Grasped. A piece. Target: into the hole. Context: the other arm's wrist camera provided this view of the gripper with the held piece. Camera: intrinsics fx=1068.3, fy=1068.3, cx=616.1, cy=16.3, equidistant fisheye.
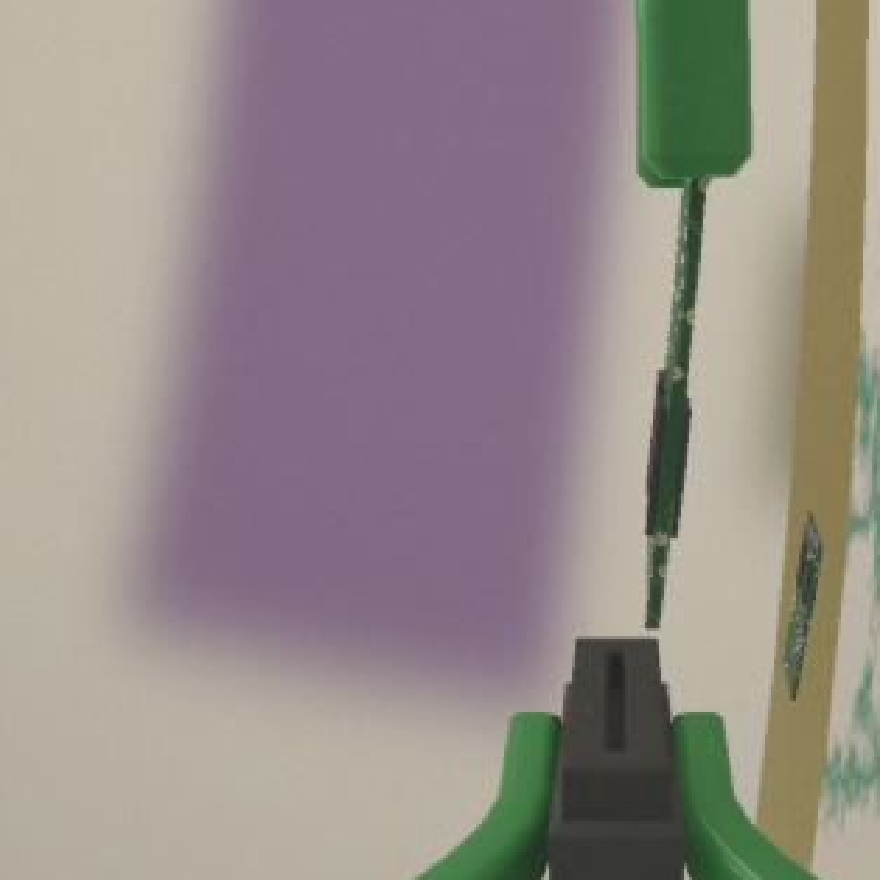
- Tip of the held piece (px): (652, 579)
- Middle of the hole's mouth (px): (616, 694)
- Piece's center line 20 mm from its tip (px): (669, 426)
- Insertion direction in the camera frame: [0.00, 0.98, -0.19]
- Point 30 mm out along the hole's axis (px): (616, 465)
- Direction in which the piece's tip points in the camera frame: [-0.09, 0.99, -0.12]
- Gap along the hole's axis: 14 mm
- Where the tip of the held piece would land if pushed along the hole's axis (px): (651, 683)
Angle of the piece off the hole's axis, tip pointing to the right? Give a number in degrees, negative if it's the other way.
-5
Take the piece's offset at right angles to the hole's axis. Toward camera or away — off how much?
3 mm away from the camera.
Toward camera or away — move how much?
3 mm toward the camera.
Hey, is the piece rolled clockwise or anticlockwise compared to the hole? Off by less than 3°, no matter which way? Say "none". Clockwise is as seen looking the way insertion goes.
none
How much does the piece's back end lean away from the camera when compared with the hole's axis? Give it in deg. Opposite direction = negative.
-4
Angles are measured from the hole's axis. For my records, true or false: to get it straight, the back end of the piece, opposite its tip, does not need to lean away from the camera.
False
